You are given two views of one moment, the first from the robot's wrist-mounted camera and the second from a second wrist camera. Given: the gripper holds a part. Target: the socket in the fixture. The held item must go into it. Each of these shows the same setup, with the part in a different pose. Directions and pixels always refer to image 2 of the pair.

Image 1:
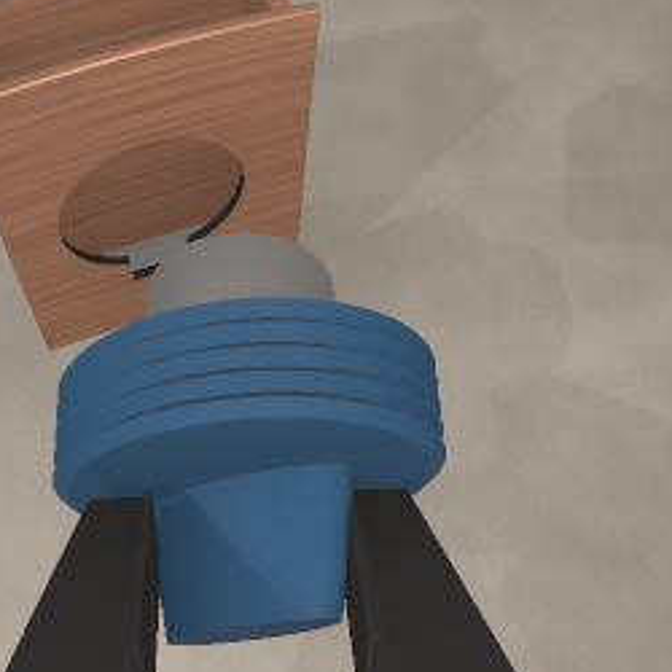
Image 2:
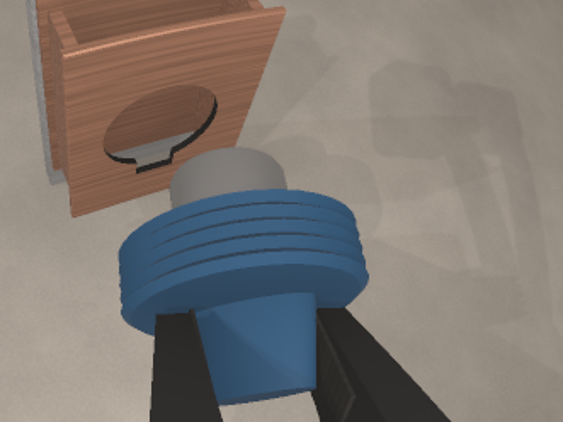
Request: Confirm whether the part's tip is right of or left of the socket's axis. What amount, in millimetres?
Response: right, 8.3 mm
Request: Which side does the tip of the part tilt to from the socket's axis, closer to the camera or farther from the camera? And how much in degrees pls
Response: farther, 10°
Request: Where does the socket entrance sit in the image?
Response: (161, 126)

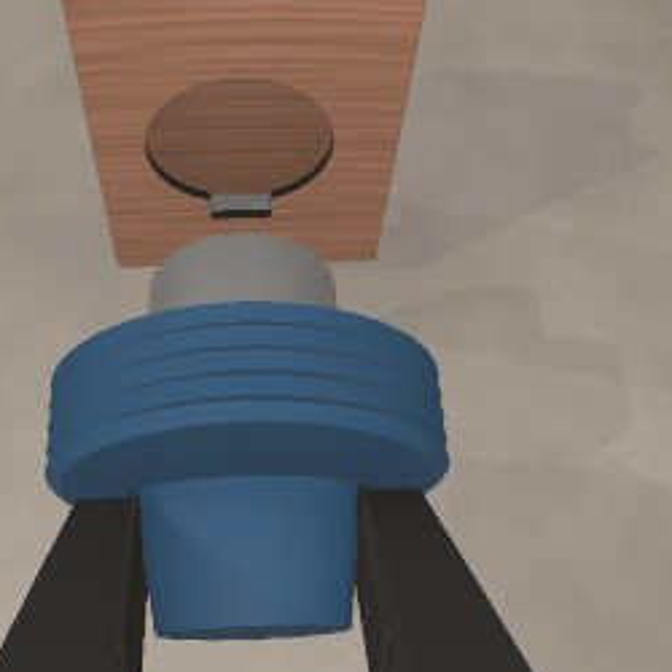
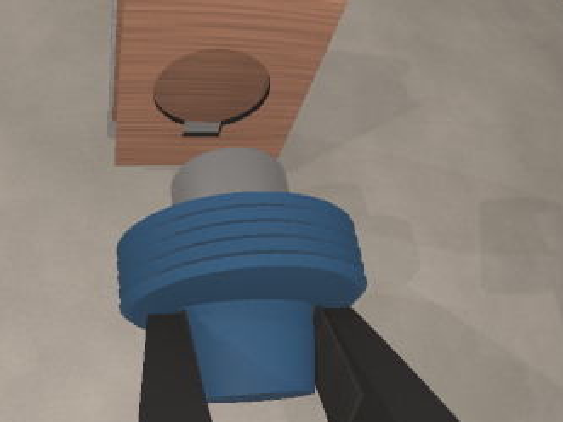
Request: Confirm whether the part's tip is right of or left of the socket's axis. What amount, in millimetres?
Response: 0.0 mm
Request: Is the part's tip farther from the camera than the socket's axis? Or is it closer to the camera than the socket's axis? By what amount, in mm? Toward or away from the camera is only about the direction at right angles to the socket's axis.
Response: 0.0 mm
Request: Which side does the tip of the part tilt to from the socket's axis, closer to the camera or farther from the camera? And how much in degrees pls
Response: 0°
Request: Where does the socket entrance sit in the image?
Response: (212, 91)

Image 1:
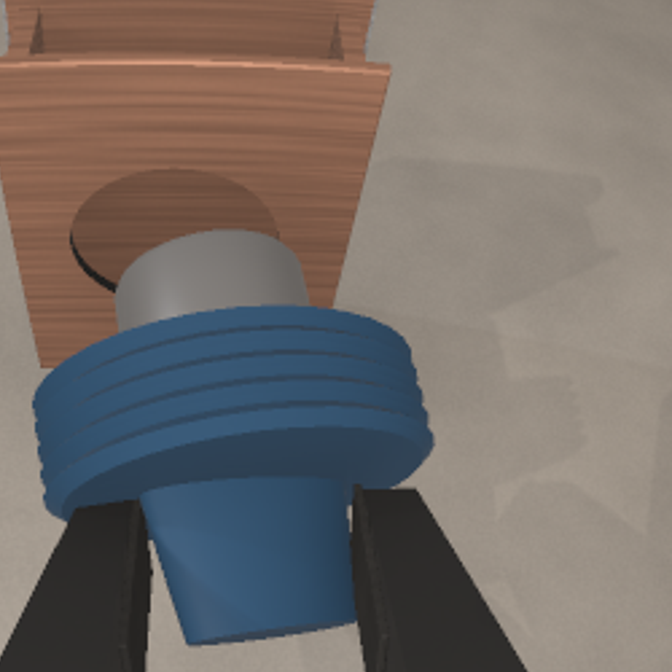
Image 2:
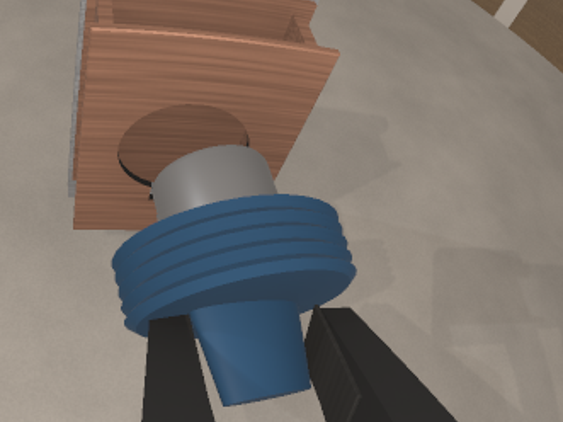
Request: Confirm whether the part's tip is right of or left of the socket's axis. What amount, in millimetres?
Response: right, 4.9 mm
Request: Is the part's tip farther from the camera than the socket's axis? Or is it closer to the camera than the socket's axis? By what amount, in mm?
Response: farther, 1.5 mm
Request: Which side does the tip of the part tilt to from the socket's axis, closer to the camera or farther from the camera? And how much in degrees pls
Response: closer, 10°
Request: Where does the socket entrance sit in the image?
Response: (183, 151)
